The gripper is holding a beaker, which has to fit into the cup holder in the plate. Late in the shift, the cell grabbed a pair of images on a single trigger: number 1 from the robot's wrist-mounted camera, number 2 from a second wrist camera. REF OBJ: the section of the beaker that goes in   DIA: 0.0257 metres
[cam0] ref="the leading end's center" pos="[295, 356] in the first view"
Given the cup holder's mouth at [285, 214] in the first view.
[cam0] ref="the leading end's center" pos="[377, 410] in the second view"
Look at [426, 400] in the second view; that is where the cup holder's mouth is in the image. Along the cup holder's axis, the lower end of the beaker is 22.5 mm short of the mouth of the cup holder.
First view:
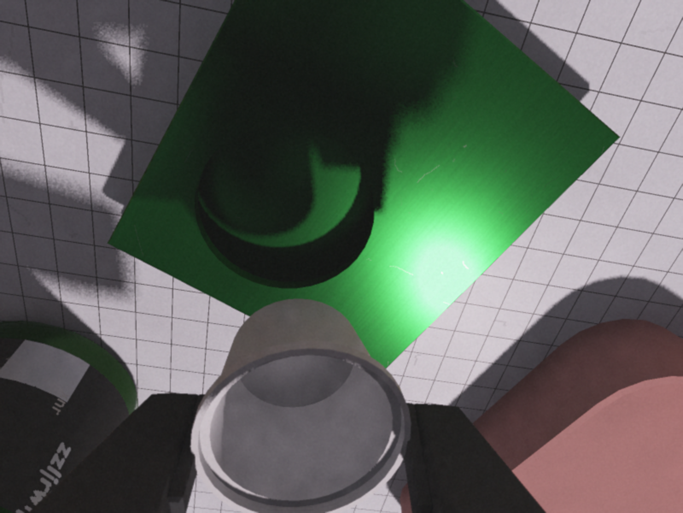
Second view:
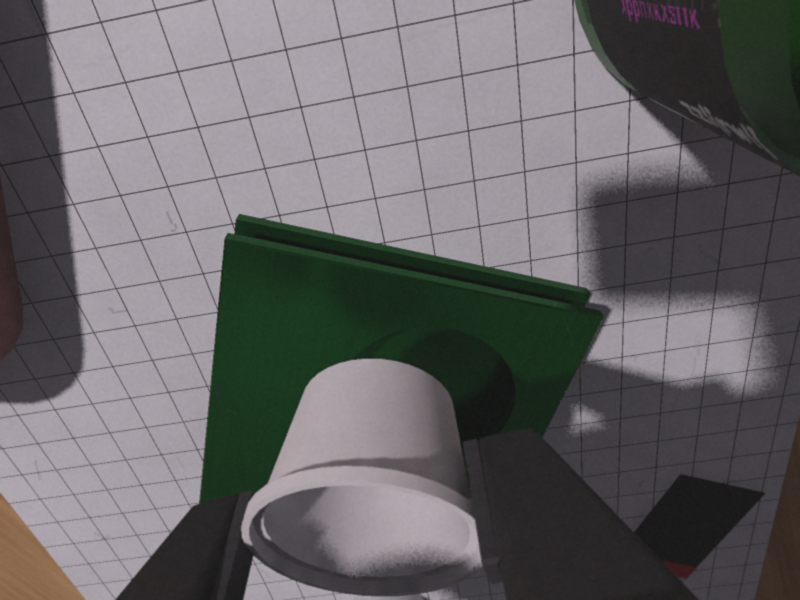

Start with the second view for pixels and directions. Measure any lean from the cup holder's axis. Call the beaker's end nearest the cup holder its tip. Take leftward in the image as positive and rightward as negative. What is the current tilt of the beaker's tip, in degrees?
-4°
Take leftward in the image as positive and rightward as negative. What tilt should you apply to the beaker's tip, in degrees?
4°
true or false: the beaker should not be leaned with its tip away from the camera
false
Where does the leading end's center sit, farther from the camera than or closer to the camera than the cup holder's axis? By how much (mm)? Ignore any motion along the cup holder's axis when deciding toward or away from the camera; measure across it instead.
18.3 mm closer
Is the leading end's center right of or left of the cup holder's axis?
left
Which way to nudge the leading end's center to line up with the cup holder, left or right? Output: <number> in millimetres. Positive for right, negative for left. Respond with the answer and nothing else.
9.4
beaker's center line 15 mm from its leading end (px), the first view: [300, 406]
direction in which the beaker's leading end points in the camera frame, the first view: [-0.13, -0.37, 0.92]
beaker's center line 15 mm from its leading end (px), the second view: [369, 491]
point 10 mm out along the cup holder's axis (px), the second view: [429, 433]
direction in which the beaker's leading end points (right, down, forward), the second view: [0.06, -0.65, 0.75]
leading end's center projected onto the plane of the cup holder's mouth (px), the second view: [379, 334]
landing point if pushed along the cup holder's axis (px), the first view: [301, 290]
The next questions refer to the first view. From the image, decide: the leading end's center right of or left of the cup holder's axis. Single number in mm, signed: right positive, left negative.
6.1
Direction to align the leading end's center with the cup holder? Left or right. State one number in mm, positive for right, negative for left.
-6.1
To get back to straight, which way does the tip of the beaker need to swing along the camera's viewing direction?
Toward the camera
